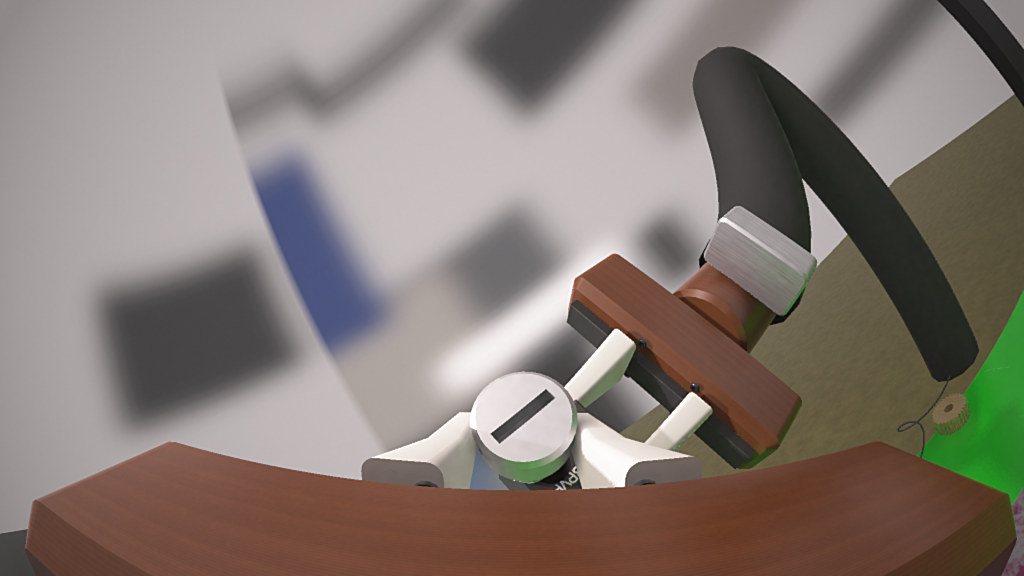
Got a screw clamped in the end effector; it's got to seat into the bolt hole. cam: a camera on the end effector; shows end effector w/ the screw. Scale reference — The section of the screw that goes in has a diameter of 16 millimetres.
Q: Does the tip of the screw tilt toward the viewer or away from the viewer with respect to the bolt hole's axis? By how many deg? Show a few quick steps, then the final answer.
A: Tip at (529, 464)
30 mm back along its center line: (526, 438)
If it were straight, that would be at (533, 438)
The difference has a component of 2.0 px toward the viewer
At about 2.88 px/mm, that's 2.0 / 2.88 = 0.7 mm
Its rear end leans asin(0.7 / 30) = 1° that way, so its tip points away from the viewer
Final answer: 1° away
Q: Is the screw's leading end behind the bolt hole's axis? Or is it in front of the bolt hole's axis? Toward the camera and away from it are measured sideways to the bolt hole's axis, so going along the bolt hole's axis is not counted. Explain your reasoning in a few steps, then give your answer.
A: Tip at (529, 464), bolt hole at (550, 462)
Gap along the axis ≈ 0.7 mm
Pushed straight in, it lands at (529, 465)
Its miss has a component of 6.9 px toward the viewer
Scale that way ≈ 2.41 px/mm
Offset = 6.9 / 2.41 = 2.9 mm
Final answer: In front
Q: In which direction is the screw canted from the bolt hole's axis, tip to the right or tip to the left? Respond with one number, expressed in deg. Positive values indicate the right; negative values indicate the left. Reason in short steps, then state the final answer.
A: Tip at (529, 464)
30 mm back along its center line: (526, 438)
If it were straight, that would be at (533, 438)
The difference has a component of 6.6 px to the left
At about 3.13 px/mm, that's 6.6 / 3.13 = 2.1 mm
Its rear end leans asin(2.1 / 30) = 4° that way, so its tip points to the right
Final answer: 4
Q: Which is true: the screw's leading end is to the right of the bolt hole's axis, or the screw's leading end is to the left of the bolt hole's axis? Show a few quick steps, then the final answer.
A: Tip at (529, 464), bolt hole at (550, 462)
Gap along the axis ≈ 0.7 mm
Pushed straight in, it lands at (529, 465)
Its miss has a component of 20.2 px to the left
Scale that way ≈ 2.59 px/mm
Offset = 20.2 / 2.59 = 7.8 mm
Final answer: Left
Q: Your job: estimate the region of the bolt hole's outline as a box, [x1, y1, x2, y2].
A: [529, 443, 571, 482]
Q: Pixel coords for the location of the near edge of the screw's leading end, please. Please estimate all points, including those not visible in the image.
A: (525, 482)
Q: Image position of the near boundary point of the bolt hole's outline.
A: (546, 482)
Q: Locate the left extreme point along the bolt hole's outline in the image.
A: (529, 458)
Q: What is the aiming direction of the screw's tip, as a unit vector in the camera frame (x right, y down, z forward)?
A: [0.07, 0.65, 0.75]
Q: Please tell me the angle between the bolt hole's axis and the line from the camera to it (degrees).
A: 18
